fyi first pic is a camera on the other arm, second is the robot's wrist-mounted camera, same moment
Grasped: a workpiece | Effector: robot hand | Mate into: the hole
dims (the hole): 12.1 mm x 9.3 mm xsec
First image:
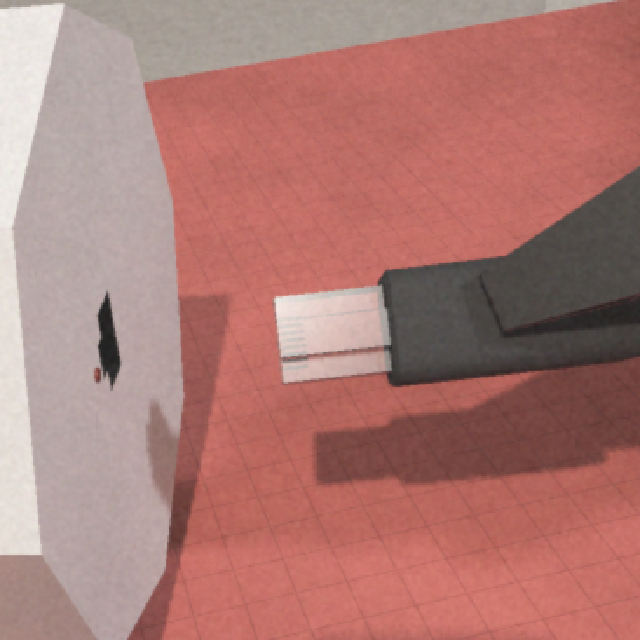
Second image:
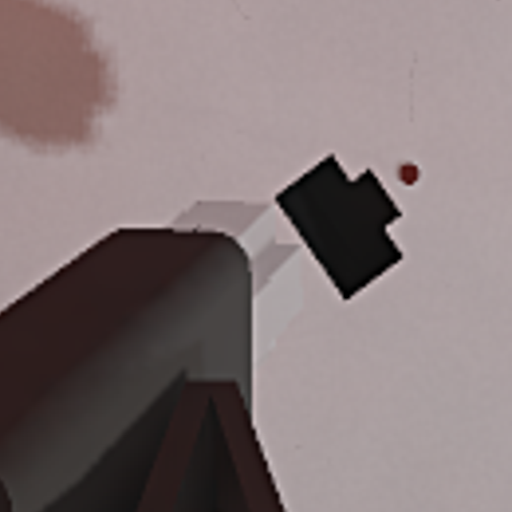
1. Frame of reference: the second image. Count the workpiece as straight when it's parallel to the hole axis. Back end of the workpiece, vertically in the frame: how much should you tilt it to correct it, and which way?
6°, up
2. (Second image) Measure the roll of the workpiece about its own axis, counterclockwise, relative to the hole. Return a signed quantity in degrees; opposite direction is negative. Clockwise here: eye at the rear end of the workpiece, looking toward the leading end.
-37
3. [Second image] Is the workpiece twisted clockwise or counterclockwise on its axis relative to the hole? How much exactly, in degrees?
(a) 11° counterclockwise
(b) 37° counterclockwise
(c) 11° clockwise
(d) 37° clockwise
d
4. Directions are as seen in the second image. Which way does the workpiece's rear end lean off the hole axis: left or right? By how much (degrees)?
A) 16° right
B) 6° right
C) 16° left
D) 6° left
D
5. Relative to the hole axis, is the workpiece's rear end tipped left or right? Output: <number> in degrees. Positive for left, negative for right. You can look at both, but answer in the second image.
6
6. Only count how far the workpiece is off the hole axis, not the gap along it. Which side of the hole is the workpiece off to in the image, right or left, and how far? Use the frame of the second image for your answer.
Left, 5.1 mm
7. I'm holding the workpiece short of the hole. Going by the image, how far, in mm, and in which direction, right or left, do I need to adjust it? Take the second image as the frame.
5.1 mm, right
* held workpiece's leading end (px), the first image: (277, 342)
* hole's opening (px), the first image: (109, 341)
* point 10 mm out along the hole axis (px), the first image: (181, 339)
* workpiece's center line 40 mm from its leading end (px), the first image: (569, 309)
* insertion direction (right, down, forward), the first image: [-0.99, 0.01, 0.17]
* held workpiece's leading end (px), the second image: (238, 271)
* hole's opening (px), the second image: (338, 227)
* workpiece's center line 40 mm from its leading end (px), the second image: (18, 491)
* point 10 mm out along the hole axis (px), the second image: (323, 247)
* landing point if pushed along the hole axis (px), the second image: (286, 222)
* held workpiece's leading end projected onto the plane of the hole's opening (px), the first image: (119, 346)
